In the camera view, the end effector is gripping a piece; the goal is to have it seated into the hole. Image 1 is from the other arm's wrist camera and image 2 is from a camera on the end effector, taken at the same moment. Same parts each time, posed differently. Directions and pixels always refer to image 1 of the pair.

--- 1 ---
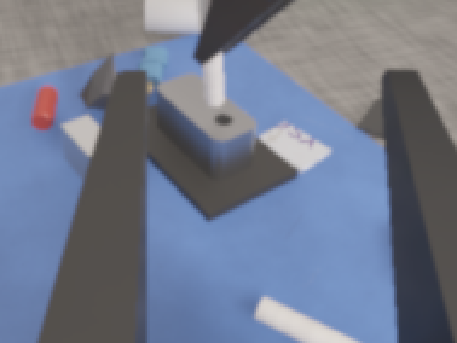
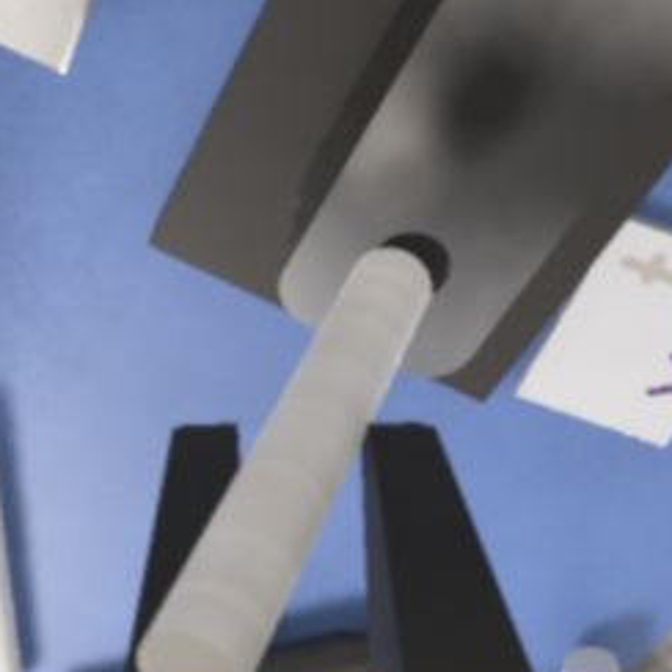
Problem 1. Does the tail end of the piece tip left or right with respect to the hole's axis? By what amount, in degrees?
Left, 5.6°

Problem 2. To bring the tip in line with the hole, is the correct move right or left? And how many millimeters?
Right, 4.7 mm

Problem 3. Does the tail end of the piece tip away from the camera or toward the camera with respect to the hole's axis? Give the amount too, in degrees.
Toward, 10.5°

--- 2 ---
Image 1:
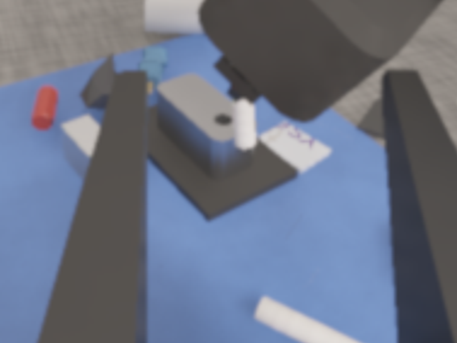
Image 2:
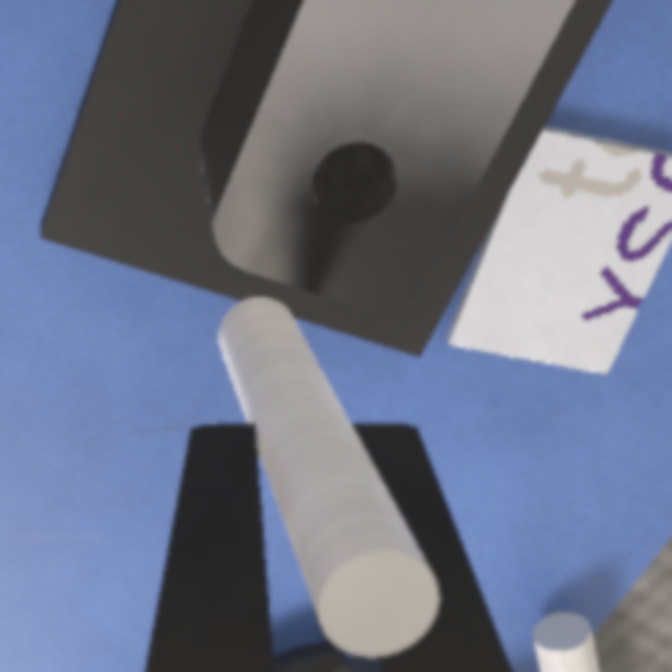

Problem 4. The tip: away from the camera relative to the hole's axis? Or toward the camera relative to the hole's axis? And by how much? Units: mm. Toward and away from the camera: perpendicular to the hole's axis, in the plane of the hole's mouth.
Toward, 17.1 mm

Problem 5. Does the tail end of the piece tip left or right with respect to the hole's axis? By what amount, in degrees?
Left, 7.7°

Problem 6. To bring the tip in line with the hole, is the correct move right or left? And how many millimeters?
Left, 11.0 mm

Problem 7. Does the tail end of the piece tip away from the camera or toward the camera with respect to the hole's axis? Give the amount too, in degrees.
Away, 6.6°

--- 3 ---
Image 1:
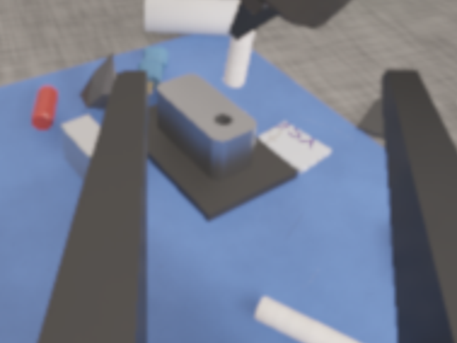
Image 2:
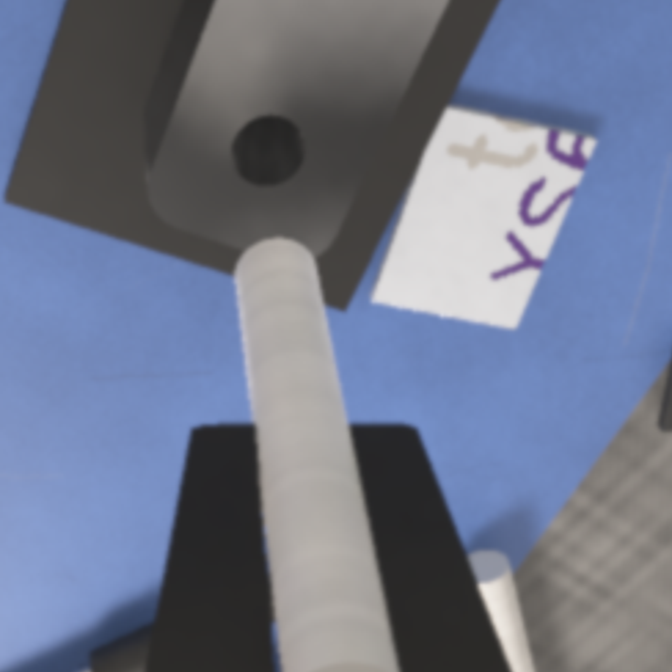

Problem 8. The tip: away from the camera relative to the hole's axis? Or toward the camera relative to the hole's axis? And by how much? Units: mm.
Toward, 3.4 mm

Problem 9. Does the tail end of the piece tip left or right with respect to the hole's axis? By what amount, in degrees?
Right, 4.5°

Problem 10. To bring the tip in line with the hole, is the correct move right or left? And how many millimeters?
Left, 3.3 mm

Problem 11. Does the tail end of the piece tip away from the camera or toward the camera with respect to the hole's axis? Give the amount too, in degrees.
Toward, 3.2°

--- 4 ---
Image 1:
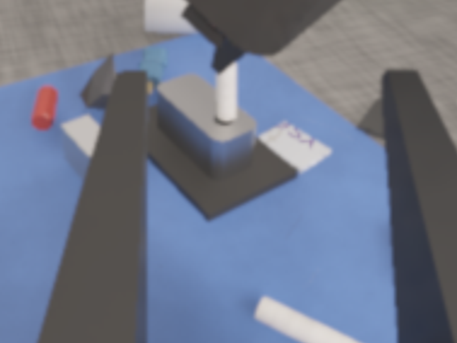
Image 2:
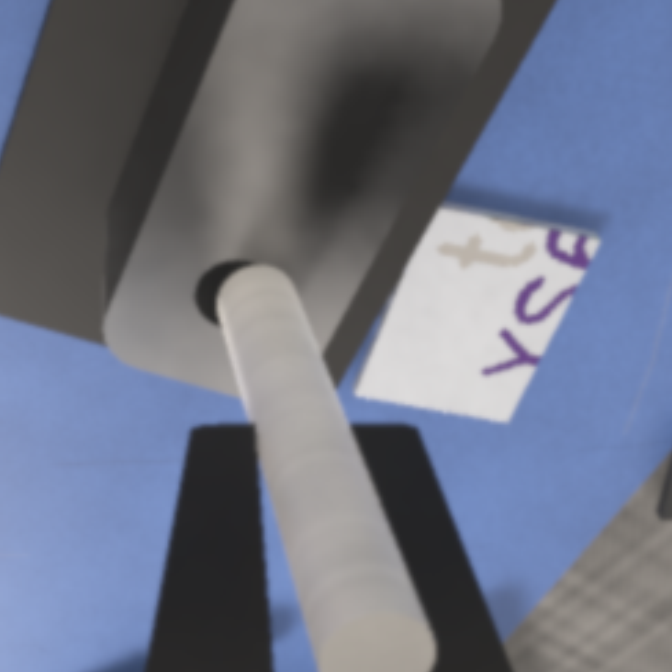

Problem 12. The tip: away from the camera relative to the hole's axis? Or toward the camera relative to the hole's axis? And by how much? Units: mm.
Away, 1.9 mm

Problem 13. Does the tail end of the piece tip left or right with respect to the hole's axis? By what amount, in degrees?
Left, 4.9°

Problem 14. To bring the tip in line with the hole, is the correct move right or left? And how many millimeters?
Left, 1.5 mm

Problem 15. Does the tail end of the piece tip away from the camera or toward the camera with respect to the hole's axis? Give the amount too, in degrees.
Away, 7.1°
